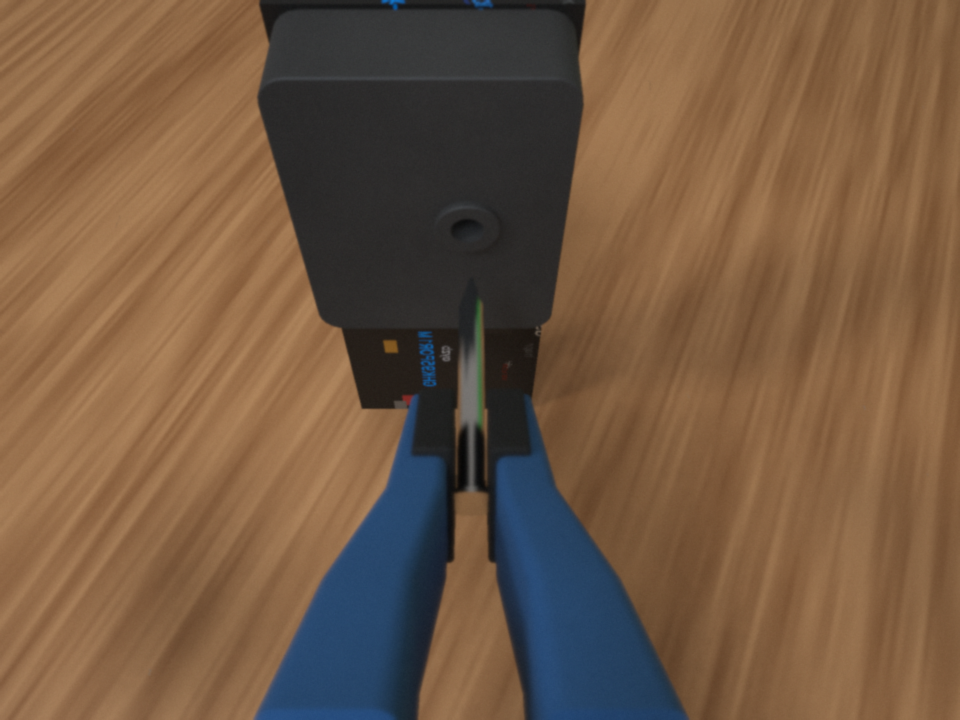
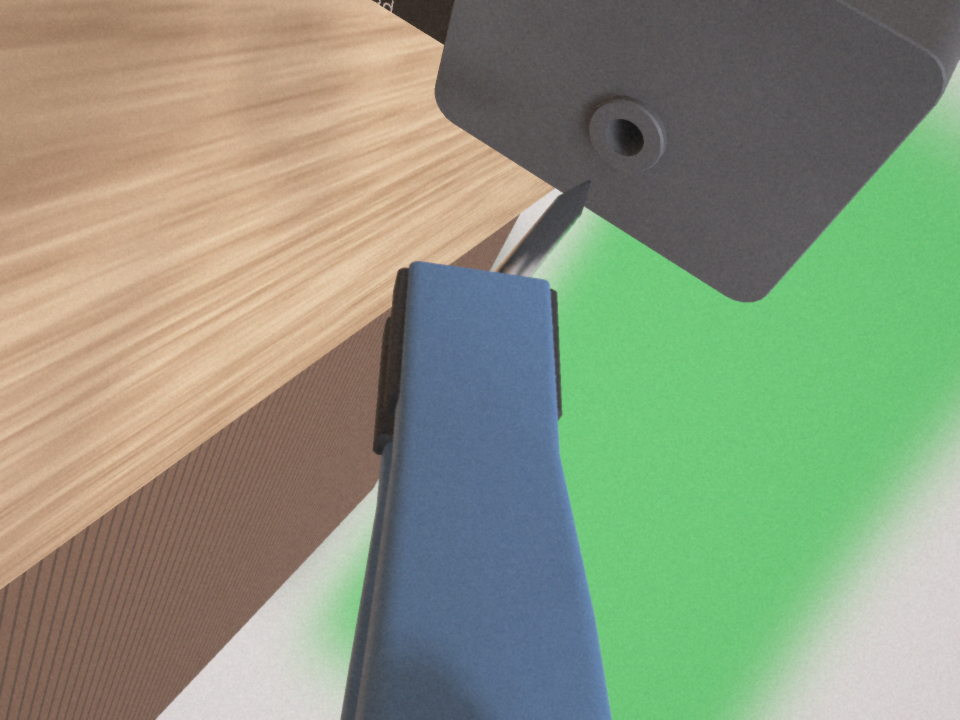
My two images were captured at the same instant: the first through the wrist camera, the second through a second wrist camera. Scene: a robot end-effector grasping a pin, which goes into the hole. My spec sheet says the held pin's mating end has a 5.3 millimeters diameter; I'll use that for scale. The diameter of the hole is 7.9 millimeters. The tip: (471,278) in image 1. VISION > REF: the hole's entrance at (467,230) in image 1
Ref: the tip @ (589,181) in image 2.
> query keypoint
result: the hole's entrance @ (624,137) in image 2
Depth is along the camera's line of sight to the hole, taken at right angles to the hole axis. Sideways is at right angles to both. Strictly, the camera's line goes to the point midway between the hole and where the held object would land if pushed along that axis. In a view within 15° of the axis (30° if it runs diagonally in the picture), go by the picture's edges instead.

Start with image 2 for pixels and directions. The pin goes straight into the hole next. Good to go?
Yes. It's lined up and straight, so guide it straight in.
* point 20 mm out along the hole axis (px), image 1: (467,301)
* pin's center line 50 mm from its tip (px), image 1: (471,493)
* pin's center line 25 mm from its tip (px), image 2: (519,265)
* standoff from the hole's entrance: 13.9 mm
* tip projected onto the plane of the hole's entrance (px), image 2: (622,141)
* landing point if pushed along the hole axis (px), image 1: (471,230)
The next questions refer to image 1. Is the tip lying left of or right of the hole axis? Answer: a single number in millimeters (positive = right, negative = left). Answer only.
0.9
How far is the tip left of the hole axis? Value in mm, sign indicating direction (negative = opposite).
-0.9
